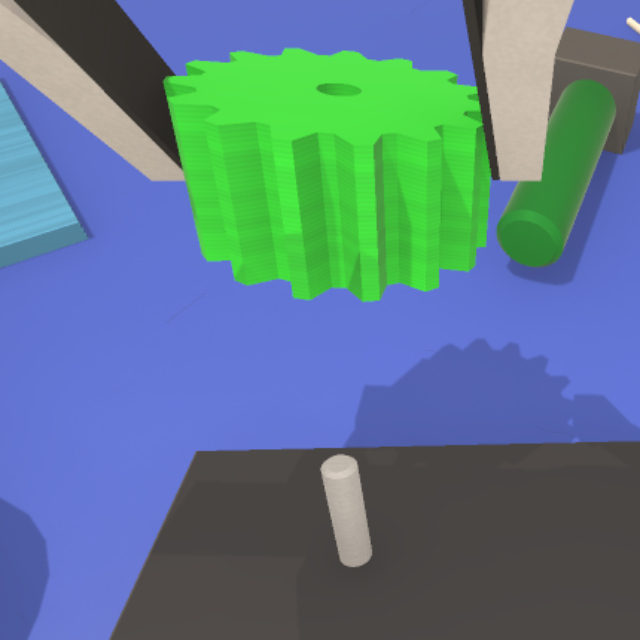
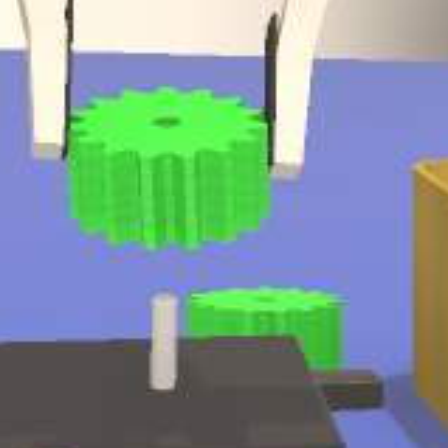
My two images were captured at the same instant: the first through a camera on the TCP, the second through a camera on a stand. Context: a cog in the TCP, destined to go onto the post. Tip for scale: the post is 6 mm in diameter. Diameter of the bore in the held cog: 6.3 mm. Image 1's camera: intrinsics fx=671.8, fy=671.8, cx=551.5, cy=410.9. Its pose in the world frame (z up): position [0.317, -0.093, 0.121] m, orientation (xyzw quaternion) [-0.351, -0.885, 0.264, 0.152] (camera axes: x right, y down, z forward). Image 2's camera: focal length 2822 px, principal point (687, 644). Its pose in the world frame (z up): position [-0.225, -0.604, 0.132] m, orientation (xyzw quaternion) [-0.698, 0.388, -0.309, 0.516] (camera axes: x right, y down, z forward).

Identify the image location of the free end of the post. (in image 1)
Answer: (338, 463)

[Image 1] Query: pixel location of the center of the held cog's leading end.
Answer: (349, 230)

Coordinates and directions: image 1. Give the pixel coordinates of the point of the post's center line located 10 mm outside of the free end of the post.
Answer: (329, 417)

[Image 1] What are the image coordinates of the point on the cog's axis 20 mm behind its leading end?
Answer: (339, 101)

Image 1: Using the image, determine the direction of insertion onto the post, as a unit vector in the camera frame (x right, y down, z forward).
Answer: [-0.06, 0.78, 0.62]

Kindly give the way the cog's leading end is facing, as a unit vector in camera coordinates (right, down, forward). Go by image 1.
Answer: [-0.13, 0.76, 0.63]

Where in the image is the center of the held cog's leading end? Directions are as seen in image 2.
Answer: (171, 211)

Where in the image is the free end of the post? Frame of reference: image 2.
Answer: (165, 297)

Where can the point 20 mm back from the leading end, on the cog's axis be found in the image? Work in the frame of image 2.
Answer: (167, 128)

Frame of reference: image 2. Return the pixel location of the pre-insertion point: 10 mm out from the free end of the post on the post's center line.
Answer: (166, 259)

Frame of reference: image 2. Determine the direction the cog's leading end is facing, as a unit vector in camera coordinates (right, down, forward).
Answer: [-0.05, 0.85, 0.52]

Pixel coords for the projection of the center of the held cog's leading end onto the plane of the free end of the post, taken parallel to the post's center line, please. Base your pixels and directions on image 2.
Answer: (167, 336)

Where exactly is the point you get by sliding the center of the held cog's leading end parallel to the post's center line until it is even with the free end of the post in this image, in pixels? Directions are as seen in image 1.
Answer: (370, 386)

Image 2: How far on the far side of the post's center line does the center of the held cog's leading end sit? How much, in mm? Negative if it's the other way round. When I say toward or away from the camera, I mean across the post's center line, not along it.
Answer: -21.6

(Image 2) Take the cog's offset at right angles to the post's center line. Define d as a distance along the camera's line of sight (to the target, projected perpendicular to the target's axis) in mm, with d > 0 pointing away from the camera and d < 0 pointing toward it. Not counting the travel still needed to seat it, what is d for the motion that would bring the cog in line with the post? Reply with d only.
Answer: 21.6

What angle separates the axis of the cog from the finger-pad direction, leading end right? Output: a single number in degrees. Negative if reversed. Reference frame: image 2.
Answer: 7.2

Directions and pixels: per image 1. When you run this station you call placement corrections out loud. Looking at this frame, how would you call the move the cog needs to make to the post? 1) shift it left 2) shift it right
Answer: 1

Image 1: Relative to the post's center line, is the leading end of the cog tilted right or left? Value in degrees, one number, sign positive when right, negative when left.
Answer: -3.4

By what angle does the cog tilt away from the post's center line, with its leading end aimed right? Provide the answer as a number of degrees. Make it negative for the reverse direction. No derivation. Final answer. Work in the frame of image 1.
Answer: -3.4
